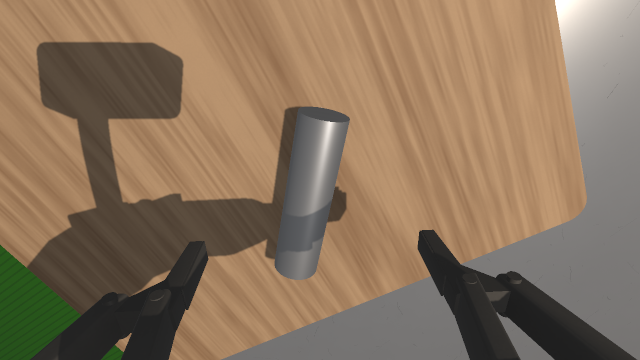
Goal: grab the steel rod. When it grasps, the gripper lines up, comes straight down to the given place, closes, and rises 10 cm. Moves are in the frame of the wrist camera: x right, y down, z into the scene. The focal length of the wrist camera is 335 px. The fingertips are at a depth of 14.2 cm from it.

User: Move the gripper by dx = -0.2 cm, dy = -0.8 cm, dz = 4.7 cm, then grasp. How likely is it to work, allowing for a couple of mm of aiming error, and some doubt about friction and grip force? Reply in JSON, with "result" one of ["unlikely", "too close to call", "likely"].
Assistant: {"result": "unlikely"}

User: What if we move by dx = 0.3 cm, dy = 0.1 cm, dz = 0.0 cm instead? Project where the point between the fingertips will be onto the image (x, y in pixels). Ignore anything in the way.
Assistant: (321, 246)

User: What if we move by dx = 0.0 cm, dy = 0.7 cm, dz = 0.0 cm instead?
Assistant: (313, 261)
